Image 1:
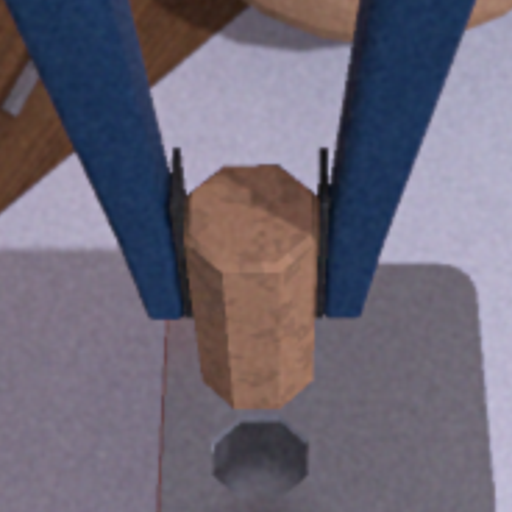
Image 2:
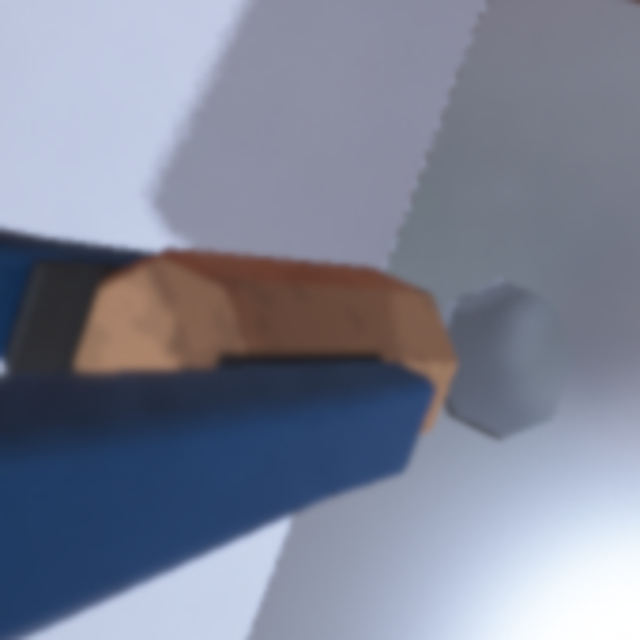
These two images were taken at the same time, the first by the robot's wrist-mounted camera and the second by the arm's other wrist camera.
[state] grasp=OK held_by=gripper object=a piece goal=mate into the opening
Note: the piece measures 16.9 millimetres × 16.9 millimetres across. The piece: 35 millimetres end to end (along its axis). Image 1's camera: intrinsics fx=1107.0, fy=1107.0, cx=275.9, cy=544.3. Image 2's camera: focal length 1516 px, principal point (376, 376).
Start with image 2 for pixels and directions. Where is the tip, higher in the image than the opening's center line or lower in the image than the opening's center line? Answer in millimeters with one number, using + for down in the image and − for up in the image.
-0.1
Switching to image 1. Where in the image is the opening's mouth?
(260, 456)
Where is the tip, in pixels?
(257, 364)
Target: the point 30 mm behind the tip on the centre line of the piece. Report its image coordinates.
(252, 240)
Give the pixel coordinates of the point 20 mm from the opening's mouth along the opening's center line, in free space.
(258, 400)
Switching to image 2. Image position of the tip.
(376, 361)
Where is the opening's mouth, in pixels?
(499, 359)
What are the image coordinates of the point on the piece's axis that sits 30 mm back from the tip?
(200, 364)
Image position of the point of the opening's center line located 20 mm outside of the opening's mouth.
(424, 361)
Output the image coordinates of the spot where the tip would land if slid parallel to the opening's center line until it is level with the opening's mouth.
(499, 359)
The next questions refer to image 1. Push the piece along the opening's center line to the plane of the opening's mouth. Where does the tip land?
(260, 456)
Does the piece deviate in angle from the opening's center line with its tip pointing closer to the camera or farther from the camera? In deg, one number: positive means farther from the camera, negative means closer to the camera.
0.2
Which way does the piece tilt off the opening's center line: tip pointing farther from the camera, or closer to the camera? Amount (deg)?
Farther, 0.2°
